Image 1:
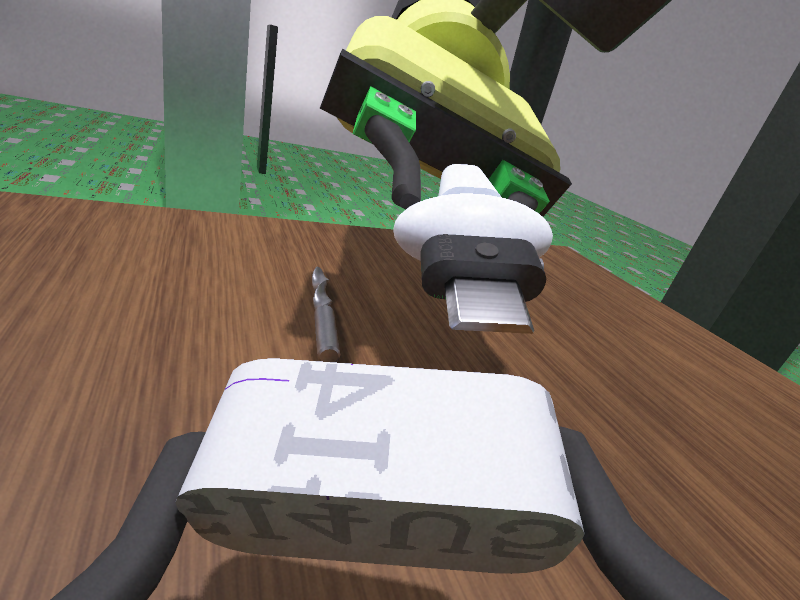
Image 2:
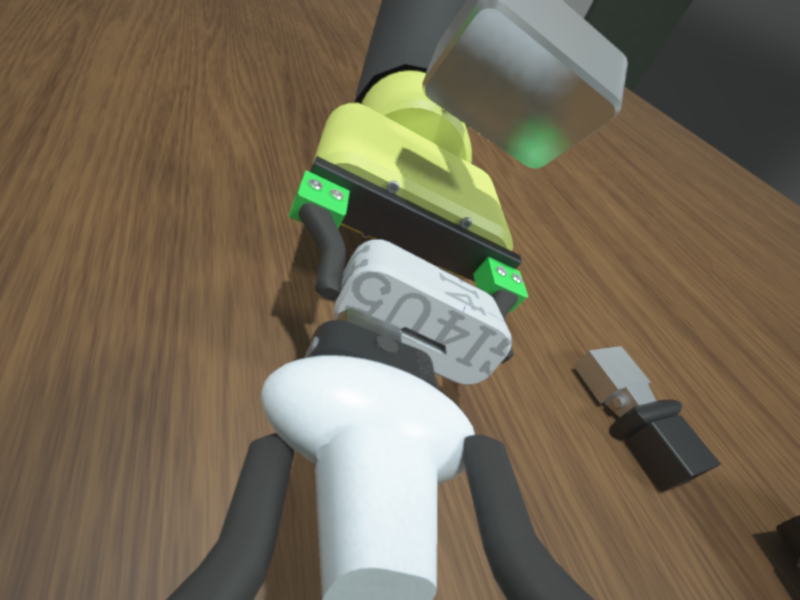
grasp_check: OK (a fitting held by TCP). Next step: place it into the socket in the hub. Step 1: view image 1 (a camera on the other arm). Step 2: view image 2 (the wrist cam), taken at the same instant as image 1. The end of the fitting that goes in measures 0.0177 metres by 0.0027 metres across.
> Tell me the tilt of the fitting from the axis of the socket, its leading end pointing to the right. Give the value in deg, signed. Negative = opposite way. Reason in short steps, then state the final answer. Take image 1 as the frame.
Leading end at (493, 327)
50 mm back along its center line: (465, 203)
If it were straight, that would be at (476, 202)
The difference has a component of 10.0 px to the left
At about 3.5 px/mm, that's 10.0 / 3.5 = 2.9 mm
Its back end leans asin(2.9 / 50) = 3° that way, so its leading end points to the right
So: 3
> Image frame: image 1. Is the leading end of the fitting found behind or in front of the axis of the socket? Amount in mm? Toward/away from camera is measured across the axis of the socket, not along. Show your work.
Image 1: leading end at (493, 327), socket at (383, 413)
Image 2: leading end at (372, 321), socket at (423, 340)
Let g be the gap along the axis, d the offset away from image 1's camera, and s the offset to the right in image 1
s ≈ 21.5 mm
In image 1 it looks 18.8 mm out along the axis: 0.85 g - 0.53 d + 0.08 s = 18.8
In image 2 it looks -6.3 mm out along the axis: 0.55 g + 0.61 d - 0.57 s = -6.3
Solving: g = 16.8 mm, d = -5.3 mm
So: in front, 5.3 mm
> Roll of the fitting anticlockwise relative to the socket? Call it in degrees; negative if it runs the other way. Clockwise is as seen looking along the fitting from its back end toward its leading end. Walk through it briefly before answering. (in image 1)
Across its leading end, its midline runs from (453, 325) to (533, 329)
Matched to the socket, that would run from (453, 326) to (534, 328)
So it's rolled about 2° anticlockwise
So: 2
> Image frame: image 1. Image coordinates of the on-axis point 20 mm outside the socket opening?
(391, 334)
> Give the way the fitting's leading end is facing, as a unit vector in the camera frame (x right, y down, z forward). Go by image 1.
[0.00, 0.67, -0.74]
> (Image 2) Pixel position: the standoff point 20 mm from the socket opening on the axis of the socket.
(429, 381)
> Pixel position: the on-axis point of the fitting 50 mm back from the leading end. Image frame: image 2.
(377, 502)
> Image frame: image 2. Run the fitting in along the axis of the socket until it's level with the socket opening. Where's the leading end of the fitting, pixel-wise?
(374, 291)
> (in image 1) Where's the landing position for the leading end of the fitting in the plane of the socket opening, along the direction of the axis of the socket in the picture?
(503, 397)
